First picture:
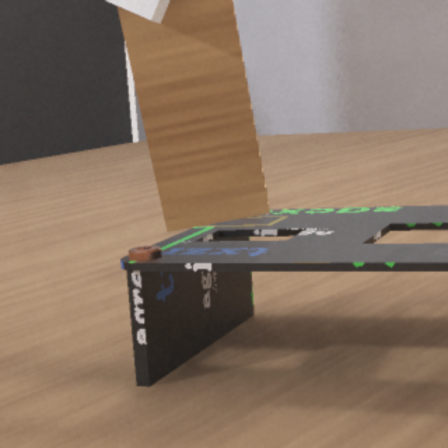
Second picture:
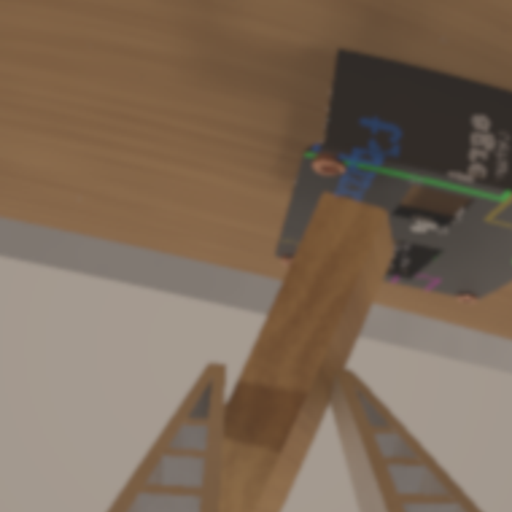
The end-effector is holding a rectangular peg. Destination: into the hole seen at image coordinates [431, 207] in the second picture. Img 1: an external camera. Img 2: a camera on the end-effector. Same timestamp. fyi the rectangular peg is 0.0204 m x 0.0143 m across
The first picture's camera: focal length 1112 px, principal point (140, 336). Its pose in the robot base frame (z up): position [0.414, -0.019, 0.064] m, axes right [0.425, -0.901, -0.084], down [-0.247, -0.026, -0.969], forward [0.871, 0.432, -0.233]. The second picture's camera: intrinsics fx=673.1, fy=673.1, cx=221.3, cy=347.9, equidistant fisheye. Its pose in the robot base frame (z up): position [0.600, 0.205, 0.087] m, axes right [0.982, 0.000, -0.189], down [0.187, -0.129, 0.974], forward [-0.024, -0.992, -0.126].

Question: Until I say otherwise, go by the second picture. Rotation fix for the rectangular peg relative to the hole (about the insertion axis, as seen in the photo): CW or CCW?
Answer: CW
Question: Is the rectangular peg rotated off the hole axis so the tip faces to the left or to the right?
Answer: right
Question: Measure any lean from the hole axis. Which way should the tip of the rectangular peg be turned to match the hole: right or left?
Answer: Left
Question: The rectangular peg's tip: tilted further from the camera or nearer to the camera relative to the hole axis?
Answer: further
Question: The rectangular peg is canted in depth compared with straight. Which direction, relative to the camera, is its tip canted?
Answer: Away from the camera
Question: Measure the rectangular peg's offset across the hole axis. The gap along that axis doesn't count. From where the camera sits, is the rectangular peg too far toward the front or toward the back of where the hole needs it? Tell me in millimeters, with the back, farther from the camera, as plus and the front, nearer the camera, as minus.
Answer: -4.1 mm
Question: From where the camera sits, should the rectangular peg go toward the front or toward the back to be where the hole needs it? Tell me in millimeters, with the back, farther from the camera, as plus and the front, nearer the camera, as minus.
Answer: +4.1 mm
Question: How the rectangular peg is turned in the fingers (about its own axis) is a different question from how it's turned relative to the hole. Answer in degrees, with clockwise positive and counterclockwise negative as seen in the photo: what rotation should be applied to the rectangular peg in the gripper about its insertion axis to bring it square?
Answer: +19.7°
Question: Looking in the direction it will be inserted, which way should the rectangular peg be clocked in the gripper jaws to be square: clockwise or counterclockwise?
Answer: Clockwise
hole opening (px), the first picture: (251, 235)
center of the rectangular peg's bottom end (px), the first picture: (218, 210)
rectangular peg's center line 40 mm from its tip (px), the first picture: (178, 10)
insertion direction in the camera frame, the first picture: [0.08, 0.97, 0.23]
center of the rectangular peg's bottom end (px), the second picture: (360, 223)
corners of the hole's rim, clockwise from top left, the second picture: (413, 184), (476, 199), (447, 227), (390, 214)
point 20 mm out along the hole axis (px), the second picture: (421, 290)
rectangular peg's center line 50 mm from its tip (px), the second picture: (269, 430)
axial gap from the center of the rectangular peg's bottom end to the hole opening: 7.8 mm
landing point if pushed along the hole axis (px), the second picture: (365, 191)
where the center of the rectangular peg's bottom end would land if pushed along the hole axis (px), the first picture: (220, 248)
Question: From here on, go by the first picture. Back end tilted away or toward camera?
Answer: toward
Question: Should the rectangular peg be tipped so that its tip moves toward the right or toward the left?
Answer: Its tip should move toward the left.
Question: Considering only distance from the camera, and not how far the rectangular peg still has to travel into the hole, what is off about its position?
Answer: It is too close to the camera
